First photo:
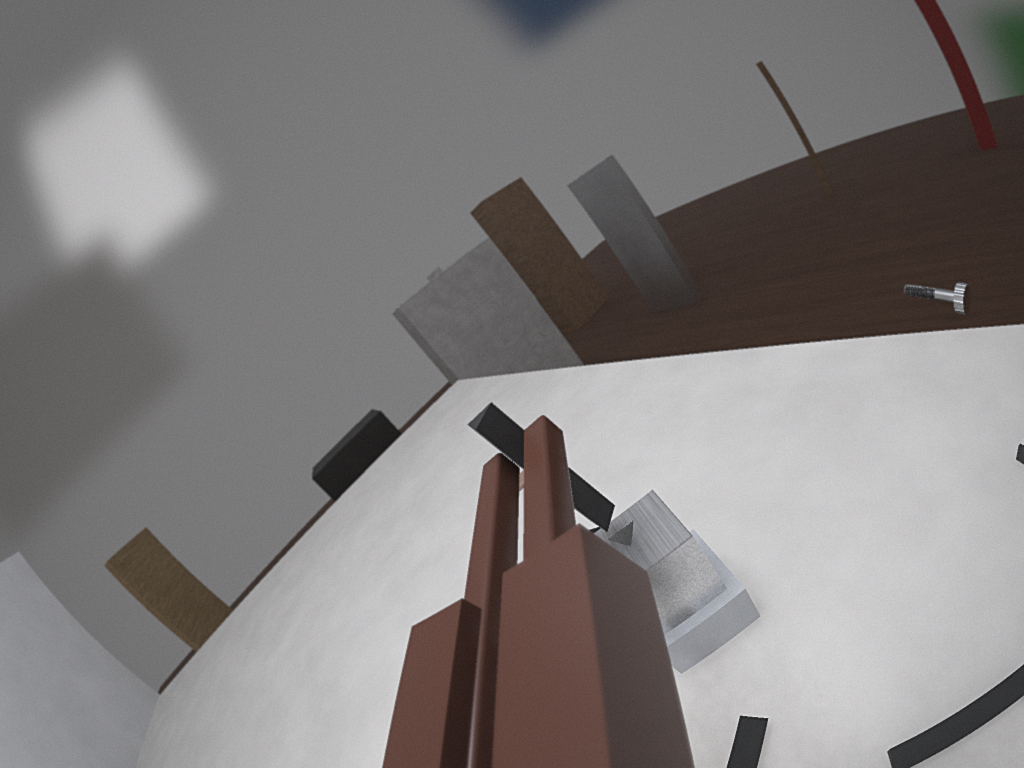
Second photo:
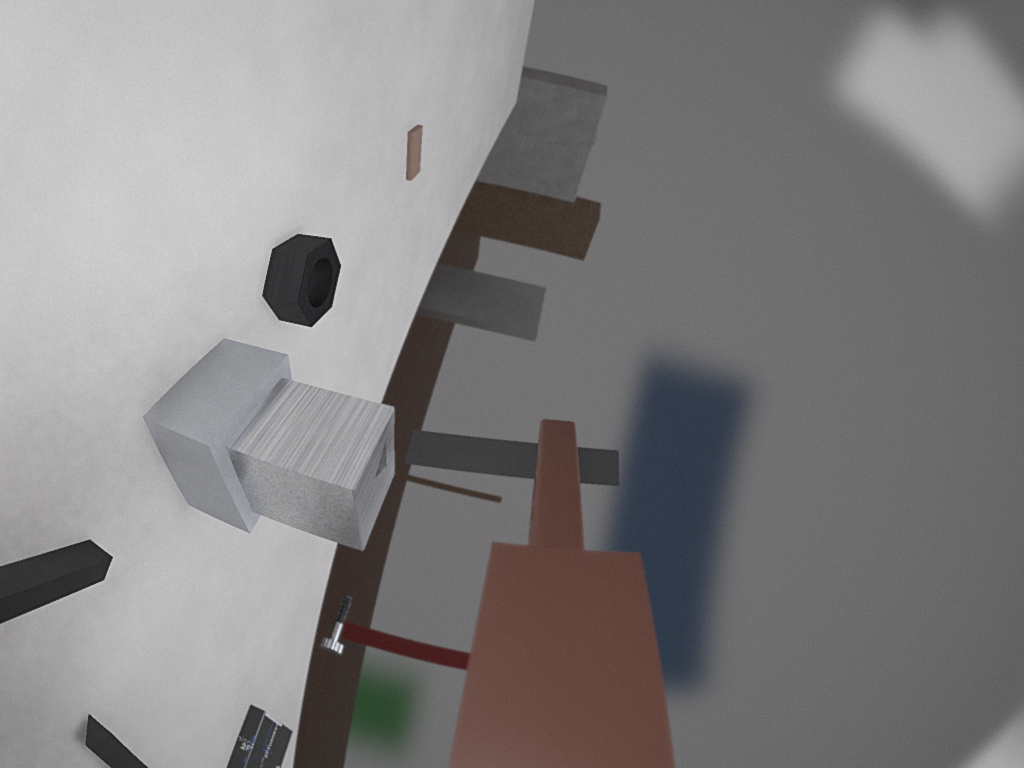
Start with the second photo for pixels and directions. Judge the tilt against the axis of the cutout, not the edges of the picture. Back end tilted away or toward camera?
toward
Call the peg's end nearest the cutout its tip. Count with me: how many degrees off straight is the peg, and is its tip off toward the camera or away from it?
6.9 degrees, away from the camera.
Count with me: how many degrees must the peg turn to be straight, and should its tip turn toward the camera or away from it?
6.9 degrees, toward the camera.
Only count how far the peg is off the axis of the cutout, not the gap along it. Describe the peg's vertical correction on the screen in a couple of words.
Move it down
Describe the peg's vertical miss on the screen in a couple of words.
Too far up
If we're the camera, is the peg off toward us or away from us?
away from us
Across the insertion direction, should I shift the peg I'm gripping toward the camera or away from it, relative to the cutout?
I should shift it toward the camera.
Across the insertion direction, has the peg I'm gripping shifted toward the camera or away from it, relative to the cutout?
It has shifted away from the camera.
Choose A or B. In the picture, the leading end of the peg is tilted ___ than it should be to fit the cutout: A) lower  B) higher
A
